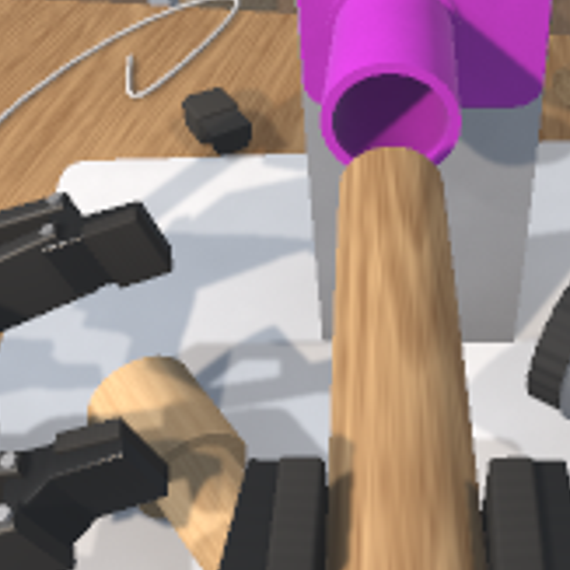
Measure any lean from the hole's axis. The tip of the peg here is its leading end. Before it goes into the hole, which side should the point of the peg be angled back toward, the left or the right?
It should be angled back toward the right.
